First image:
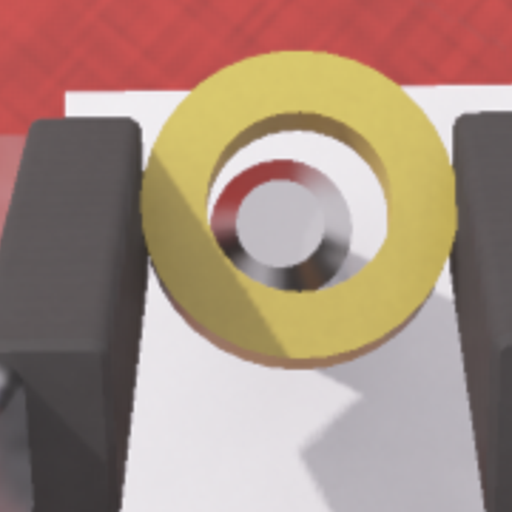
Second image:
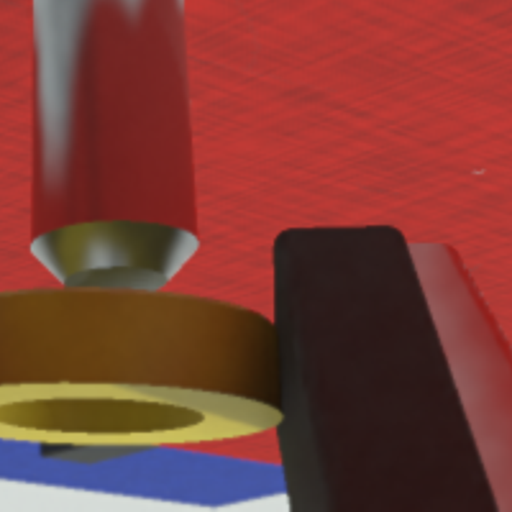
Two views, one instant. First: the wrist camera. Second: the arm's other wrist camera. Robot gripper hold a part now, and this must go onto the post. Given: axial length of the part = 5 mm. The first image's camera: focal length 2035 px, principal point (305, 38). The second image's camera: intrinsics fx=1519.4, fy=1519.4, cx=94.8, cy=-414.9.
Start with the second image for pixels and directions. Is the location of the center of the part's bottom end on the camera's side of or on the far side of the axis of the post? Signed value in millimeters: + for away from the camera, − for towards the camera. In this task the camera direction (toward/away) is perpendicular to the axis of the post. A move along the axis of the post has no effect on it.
0

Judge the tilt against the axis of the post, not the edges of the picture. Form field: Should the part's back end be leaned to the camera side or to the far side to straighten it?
The back end should be leaned 3° to the camera side.

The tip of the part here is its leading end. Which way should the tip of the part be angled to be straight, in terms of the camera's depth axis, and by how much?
Away from the camera, 3°

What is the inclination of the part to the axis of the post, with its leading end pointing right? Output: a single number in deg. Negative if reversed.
2

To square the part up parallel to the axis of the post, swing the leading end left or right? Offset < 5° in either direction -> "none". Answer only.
none
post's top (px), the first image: (280, 223)
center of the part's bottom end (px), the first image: (297, 217)
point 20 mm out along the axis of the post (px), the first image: (276, 158)
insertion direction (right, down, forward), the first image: [0.00, 0.29, 0.96]
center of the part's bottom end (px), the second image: (96, 327)
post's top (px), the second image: (115, 281)
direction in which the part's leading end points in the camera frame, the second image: [0.02, -0.80, 0.60]
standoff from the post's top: 3 mm
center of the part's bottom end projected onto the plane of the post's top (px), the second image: (95, 281)
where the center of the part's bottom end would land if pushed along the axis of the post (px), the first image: (297, 225)

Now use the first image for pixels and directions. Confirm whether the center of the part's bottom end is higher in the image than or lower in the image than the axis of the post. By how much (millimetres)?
0 mm
